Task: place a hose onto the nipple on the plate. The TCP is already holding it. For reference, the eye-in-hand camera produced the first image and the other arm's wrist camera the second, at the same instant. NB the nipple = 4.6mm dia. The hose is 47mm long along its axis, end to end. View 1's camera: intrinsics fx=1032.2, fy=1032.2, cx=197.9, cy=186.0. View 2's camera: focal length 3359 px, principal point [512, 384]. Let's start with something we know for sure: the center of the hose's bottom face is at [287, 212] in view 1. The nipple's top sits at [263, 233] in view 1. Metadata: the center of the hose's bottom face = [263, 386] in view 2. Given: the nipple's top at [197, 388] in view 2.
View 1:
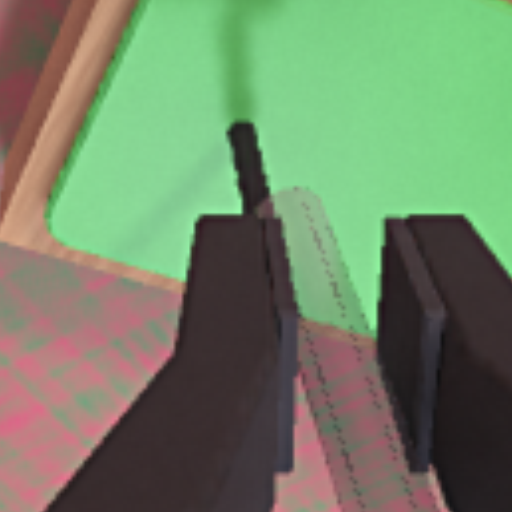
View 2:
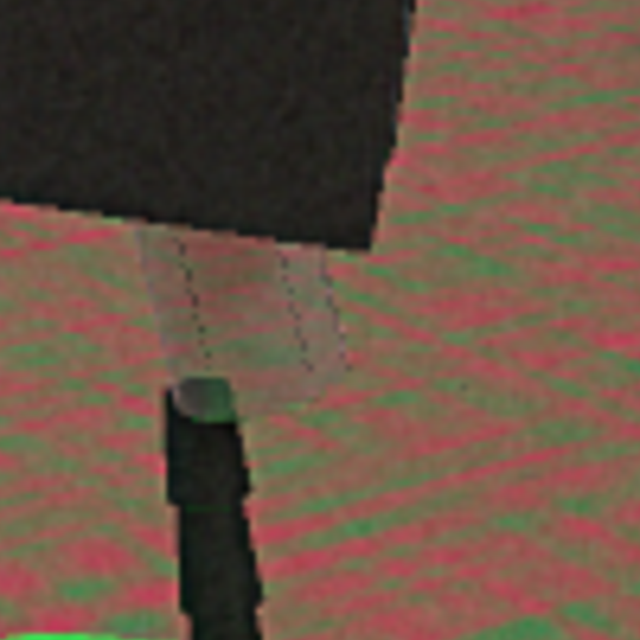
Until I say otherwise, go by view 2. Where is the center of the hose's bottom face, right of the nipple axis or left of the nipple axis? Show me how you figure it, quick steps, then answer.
Leading end at [263, 386], nipple at [197, 388]
Gap along the axis ≈ 0.7 mm
Pushed straight on, it lands at [264, 400]
Its miss has a component of 65.8 px right
Scale that way ≈ 19.45 px/mm
Offset = 65.8 / 19.45 = 3.4 mm
Answer: right
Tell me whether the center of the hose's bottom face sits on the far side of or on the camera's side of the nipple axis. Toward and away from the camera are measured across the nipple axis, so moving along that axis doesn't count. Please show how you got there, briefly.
View 2: leading end at [263, 386], nipple at [197, 388]
View 1: leading end at [287, 212], nipple at [263, 233]
Let g be the gap along the axis, d the offset away from view 2's camera, and s the offset to the right in view 2
s ≈ 3.4 mm
In view 2 it looks -0.3 mm out along the axis: 0.95 g + 0.3 d = -0.3
In view 1 it looks 3.6 mm across the axis (right is positive): -1.0 d + 0.09 s = 3.6
Solving: g = 0.7 mm, d = -3.3 mm
Answer: camera's side
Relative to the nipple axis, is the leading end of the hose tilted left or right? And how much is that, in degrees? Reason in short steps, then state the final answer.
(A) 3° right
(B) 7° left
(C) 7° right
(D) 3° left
Leading end at [263, 386]
10 mm back along its center line: [219, 205]
If it were straight, that would be at [242, 197]
The difference has a component of 23.6 px left
At about 20.03 px/mm, that's 23.6 / 20.03 = 1.2 mm
Its back end leans asin(1.2 / 10) = 7° that way, so its leading end points right
Answer: C
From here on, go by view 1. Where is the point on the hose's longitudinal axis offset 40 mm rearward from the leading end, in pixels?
[378, 480]
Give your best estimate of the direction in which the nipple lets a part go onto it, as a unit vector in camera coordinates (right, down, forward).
[-0.08, -0.57, 0.82]
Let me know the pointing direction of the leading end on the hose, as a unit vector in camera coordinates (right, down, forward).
[-0.16, -0.65, 0.74]
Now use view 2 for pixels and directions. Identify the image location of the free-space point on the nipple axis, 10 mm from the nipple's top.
[175, 202]
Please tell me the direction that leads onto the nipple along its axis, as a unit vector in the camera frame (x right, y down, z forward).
[0.08, 0.95, 0.31]
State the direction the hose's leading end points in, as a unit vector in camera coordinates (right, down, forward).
[0.19, 0.91, 0.38]
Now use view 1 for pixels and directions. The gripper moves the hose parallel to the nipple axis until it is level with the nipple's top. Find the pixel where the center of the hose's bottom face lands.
[287, 209]
